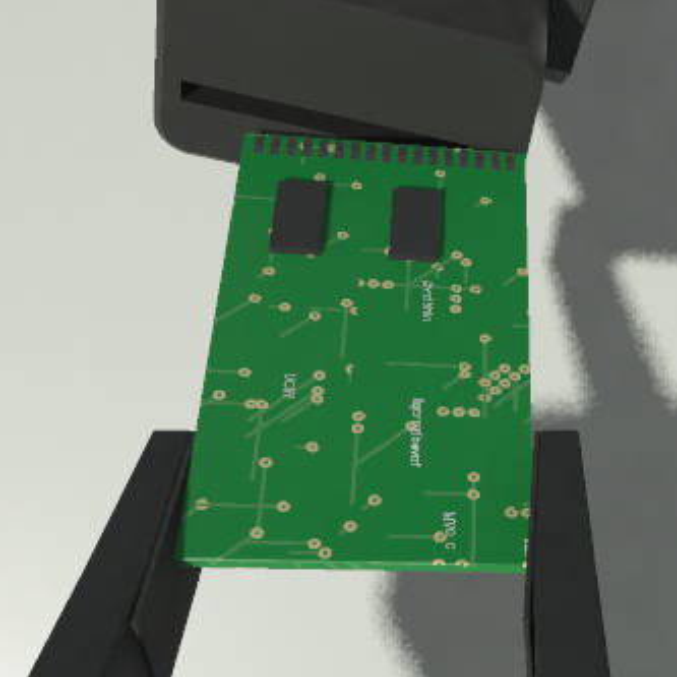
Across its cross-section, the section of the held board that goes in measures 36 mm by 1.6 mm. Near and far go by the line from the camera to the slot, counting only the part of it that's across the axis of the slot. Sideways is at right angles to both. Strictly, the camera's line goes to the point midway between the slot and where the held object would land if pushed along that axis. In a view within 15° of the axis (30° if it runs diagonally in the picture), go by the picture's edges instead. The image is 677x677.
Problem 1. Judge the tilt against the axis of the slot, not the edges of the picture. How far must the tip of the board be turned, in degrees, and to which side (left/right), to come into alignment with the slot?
6 degrees, right
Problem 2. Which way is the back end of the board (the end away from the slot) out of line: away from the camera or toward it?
Away from the camera
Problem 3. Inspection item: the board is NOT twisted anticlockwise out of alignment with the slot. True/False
False
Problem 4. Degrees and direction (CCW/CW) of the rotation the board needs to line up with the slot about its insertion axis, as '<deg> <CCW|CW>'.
7 CW
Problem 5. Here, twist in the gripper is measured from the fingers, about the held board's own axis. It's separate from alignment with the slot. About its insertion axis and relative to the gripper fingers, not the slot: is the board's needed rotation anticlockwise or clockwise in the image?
anticlockwise
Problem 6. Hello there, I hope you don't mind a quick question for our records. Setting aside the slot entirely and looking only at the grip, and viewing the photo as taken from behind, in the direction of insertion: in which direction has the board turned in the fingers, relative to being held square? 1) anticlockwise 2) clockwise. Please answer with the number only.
2
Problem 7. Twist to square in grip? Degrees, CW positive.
-7°
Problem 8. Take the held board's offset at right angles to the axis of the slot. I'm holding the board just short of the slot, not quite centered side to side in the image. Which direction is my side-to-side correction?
Leftward.
